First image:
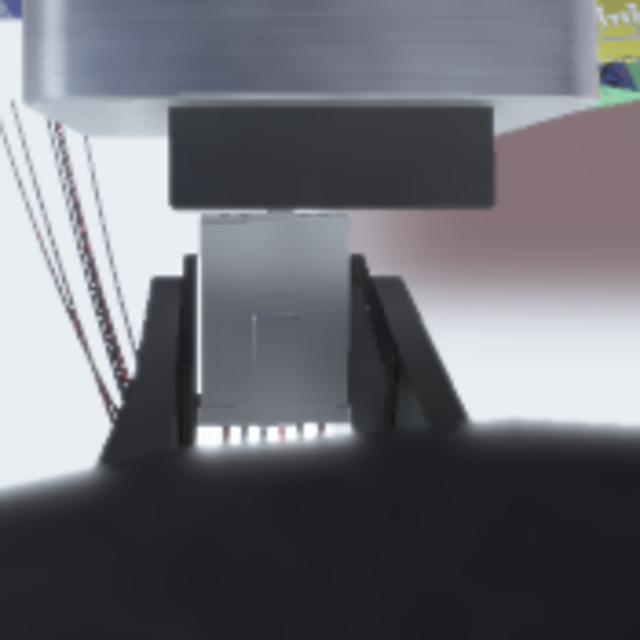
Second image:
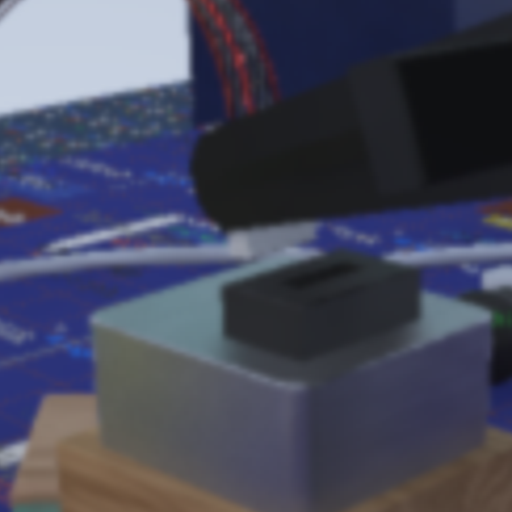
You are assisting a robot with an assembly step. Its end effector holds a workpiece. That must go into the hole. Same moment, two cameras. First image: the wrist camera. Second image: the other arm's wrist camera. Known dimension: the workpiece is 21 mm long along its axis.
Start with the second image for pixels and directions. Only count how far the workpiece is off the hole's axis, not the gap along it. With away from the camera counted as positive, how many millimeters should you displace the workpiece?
-13.1 mm
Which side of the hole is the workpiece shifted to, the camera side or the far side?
The far side, 13.1 mm.
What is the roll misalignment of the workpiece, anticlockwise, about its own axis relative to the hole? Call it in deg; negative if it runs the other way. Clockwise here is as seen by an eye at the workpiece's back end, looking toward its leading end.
-1
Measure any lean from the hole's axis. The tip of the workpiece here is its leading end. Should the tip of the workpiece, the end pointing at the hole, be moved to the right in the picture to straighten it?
No
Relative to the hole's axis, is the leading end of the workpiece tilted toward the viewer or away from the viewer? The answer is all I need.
toward
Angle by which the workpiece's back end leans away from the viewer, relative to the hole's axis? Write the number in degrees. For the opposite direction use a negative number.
6
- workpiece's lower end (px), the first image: [274, 215]
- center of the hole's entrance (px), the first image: [326, 210]
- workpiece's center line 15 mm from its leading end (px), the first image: [273, 359]
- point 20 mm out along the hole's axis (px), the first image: [325, 432]
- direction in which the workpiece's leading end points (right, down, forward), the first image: [-0.01, -0.98, -0.19]
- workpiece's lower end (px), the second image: [274, 248]
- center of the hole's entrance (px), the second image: [322, 274]
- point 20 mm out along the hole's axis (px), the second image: [320, 147]
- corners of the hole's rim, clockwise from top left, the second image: [277, 282], [344, 261], [367, 267], [299, 289]
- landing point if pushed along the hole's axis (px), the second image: [274, 251]
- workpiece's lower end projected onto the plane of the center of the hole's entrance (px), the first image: [274, 210]
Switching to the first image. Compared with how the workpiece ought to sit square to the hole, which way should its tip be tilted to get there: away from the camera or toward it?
Away from the camera
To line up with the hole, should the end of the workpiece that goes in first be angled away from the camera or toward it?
away
